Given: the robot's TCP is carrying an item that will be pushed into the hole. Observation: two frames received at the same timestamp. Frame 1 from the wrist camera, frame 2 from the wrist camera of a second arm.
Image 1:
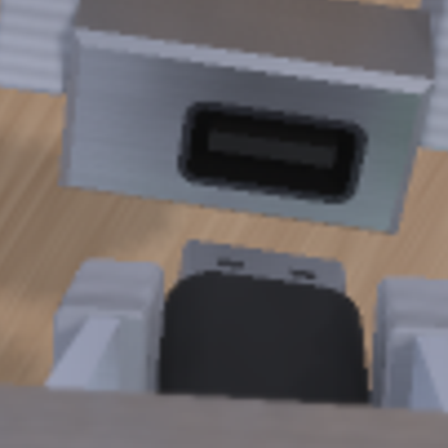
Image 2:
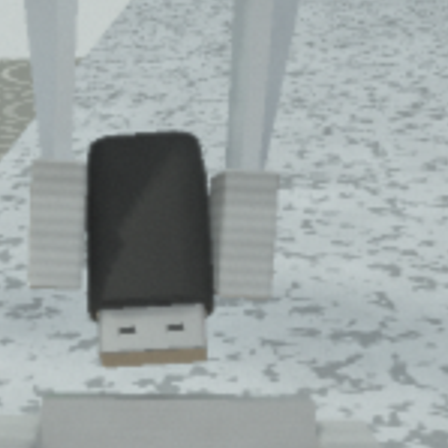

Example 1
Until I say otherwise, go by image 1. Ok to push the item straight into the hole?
No. Swing the item's back end 3° left, pivoting on its tip. Turn it 3° counterclockwise, as seen from its back end. Shift the item 9 mm toward the camera. Then slide it straight in.
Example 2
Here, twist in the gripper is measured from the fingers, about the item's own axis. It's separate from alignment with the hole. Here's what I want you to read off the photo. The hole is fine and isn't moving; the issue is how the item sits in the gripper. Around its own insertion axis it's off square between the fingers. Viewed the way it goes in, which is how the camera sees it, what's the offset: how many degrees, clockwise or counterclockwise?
9 degrees clockwise
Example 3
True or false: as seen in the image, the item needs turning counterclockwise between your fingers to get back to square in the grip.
True
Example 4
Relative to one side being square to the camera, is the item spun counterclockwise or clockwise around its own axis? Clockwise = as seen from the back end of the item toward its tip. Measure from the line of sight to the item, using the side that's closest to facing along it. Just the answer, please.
Clockwise
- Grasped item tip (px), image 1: [258, 278]
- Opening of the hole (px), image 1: [271, 153]
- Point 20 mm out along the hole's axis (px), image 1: [263, 265]
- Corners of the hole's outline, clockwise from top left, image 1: [194, 107], [360, 131], [345, 197], [185, 174]
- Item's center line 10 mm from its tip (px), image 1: [260, 340]
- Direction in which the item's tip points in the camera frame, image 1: [0.02, -0.63, 0.78]
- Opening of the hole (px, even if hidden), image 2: [154, 411]
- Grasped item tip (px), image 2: [153, 358]
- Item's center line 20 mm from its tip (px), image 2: [148, 238]
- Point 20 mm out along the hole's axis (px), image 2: [156, 281]
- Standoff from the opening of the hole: 11 mm
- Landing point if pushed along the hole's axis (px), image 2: [152, 425]
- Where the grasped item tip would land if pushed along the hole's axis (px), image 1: [262, 219]
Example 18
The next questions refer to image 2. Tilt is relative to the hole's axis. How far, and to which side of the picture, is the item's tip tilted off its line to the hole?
4° to the right
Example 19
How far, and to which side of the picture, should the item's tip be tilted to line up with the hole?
4° to the left
